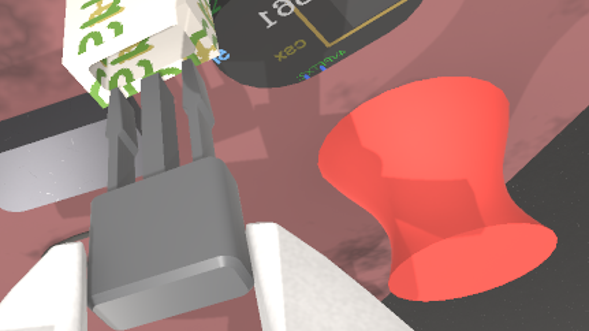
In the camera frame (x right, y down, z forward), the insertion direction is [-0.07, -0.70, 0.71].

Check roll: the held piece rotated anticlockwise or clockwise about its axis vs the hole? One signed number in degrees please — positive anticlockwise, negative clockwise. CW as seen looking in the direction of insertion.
-4
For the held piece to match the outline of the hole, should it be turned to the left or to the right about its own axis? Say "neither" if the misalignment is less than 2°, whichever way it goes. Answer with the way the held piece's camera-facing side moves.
left
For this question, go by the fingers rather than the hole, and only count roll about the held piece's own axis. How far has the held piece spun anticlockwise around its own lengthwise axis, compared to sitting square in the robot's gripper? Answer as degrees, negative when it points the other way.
22
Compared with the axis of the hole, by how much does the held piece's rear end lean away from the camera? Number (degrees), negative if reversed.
-3
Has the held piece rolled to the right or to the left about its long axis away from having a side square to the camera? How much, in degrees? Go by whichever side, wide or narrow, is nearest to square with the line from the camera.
left, 23°
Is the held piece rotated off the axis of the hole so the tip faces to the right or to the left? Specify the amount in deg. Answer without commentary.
right, 1°
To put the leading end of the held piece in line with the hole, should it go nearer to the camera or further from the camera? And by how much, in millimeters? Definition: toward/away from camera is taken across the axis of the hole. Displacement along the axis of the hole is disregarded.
nearer, 5.7 mm
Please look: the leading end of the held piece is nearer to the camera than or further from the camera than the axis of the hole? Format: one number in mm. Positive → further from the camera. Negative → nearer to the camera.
5.7
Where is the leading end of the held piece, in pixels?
(157, 86)
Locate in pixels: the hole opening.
(141, 59)
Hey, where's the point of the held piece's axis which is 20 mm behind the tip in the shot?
(161, 163)
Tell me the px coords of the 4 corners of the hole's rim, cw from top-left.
(85, 67), (178, 22), (198, 51), (108, 93)
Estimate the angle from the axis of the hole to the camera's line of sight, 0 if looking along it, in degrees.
40°
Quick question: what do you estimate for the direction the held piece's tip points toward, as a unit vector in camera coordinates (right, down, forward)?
[-0.05, -0.66, 0.75]
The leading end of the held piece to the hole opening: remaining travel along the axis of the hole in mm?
1.7 mm
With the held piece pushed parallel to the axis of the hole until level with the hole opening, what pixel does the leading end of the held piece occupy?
(156, 80)
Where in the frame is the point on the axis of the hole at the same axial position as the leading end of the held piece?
(142, 65)
